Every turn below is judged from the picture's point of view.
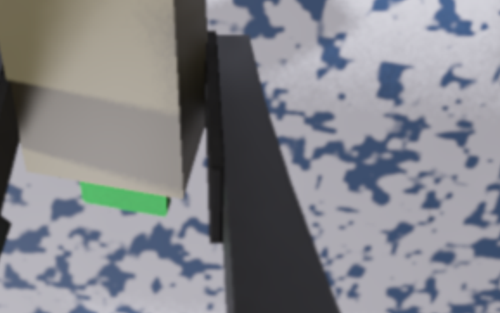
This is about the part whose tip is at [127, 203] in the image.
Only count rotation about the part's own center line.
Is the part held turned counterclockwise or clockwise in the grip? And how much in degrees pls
clockwise, 13.6°
